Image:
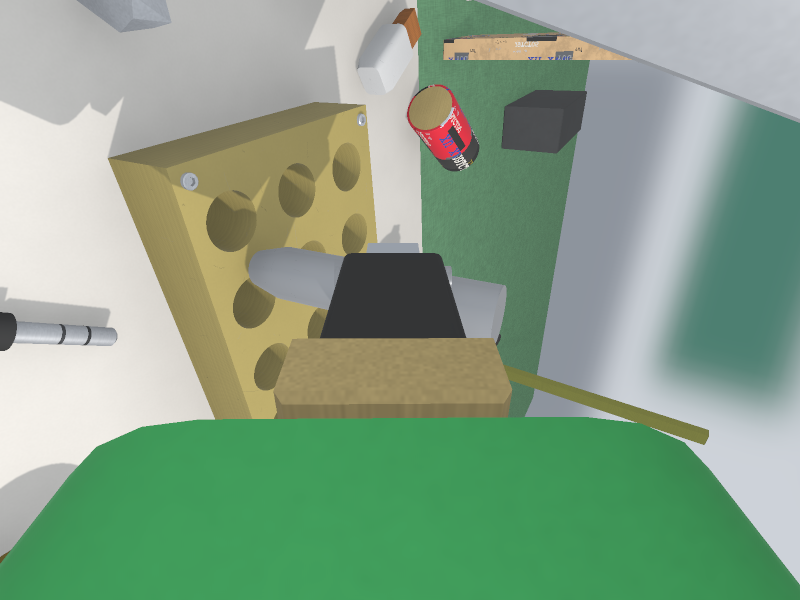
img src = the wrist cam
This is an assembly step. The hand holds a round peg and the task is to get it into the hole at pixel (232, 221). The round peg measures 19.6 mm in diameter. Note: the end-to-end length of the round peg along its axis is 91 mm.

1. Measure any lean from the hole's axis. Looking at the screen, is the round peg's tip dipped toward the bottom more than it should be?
Yes

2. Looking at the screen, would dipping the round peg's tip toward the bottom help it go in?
No

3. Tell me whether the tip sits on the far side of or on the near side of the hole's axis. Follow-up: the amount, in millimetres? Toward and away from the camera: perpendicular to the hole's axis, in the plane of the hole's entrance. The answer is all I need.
16 mm to the far side

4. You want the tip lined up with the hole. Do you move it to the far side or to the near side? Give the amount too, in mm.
16 mm to the near side

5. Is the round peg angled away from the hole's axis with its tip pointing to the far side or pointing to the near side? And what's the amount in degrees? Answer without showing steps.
5° to the near side

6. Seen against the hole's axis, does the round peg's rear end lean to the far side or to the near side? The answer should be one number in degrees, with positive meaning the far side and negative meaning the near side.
5

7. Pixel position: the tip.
(260, 267)

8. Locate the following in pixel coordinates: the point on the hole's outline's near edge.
(207, 213)

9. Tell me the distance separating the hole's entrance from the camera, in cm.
16.5 cm

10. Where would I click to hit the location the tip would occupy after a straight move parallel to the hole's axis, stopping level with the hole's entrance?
(256, 266)

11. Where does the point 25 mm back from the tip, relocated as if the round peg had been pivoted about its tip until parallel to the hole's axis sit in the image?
(311, 282)
